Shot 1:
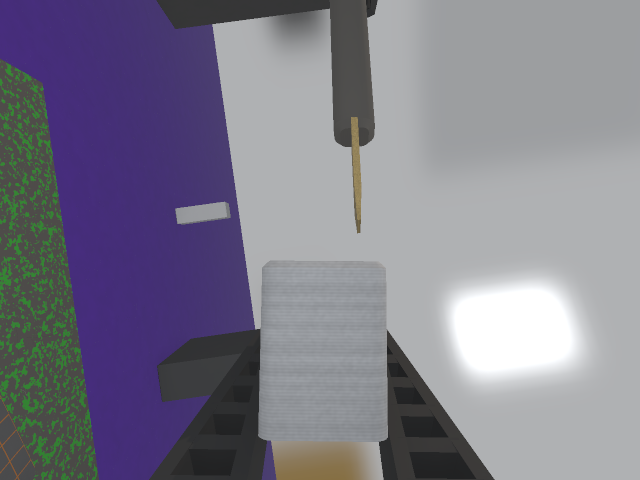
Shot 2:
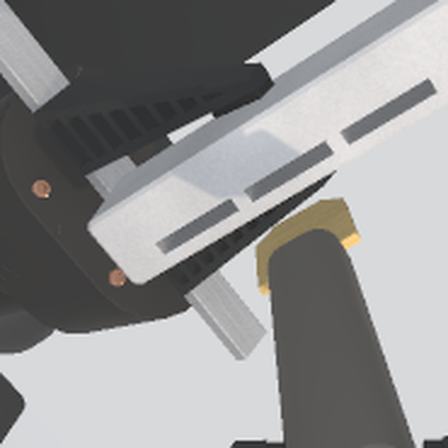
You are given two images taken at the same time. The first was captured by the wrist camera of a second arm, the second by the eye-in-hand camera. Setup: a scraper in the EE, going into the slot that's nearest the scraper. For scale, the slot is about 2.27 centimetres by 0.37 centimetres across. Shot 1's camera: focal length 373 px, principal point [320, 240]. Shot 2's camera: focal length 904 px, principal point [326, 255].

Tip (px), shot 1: [358, 226]
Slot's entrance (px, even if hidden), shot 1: [339, 269]
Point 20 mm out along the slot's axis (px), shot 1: [339, 201]
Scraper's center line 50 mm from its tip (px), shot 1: [351, 88]
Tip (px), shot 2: [298, 214]
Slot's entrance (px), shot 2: [288, 172]
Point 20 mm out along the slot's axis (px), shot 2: [276, 210]
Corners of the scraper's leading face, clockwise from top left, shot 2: [275, 225], [319, 200], [322, 204], [277, 229]
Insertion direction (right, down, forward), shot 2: [0.08, -0.47, 0.88]
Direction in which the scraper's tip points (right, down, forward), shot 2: [-0.09, -0.34, 0.94]
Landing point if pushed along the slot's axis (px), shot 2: [304, 190]
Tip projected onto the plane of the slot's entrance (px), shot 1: [359, 269]

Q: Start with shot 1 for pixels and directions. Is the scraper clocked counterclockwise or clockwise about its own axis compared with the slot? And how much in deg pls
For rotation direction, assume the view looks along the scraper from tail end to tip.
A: Clockwise, 5°

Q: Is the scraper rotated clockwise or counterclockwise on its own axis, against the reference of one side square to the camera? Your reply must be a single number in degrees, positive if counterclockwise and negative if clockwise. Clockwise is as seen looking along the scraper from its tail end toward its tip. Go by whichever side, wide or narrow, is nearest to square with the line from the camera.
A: 1

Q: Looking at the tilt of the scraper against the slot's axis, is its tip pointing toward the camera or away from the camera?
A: Toward

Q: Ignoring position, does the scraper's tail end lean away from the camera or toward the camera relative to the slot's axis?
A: Away

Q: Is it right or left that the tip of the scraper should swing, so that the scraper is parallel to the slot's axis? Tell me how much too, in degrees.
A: Left, 2°

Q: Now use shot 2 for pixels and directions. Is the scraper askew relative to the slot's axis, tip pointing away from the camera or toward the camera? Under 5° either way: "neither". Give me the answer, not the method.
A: Away

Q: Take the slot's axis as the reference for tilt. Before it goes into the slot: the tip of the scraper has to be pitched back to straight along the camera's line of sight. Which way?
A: Toward the lens
